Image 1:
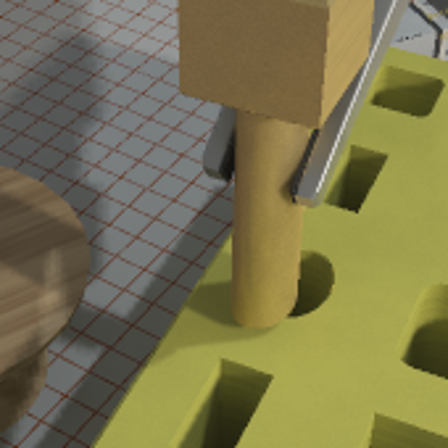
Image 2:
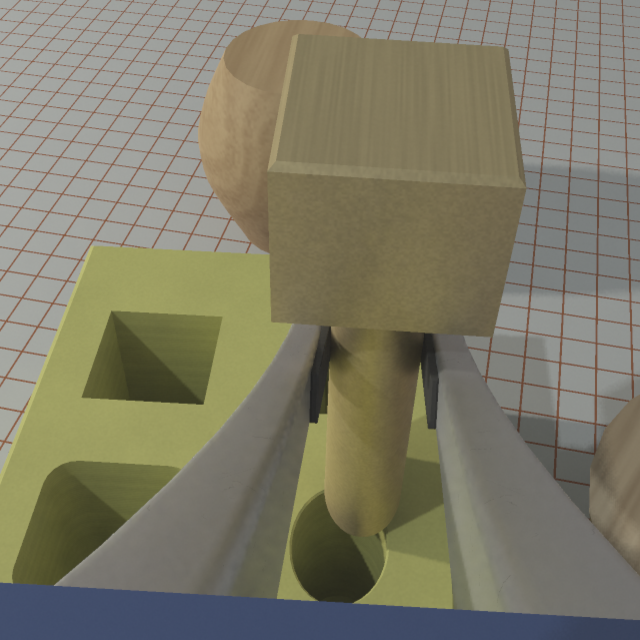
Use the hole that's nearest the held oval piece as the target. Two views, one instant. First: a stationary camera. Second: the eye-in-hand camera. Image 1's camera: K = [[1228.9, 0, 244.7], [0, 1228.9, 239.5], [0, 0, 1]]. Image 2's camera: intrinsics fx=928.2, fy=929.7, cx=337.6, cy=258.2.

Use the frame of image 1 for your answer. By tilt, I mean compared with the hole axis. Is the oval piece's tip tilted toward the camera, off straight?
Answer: Yes.
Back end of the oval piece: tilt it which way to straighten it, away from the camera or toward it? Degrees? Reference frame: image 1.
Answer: Toward the camera, 3°
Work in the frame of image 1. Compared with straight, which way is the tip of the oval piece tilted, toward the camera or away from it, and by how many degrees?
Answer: Toward the camera, 3°
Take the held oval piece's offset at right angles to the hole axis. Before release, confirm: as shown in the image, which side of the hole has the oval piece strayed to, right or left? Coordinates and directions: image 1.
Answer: Left
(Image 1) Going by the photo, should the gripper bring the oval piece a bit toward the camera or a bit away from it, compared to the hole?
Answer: A bit away from the camera, 10 mm.
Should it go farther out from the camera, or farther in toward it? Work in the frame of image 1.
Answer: Farther out from the camera, 10 mm.
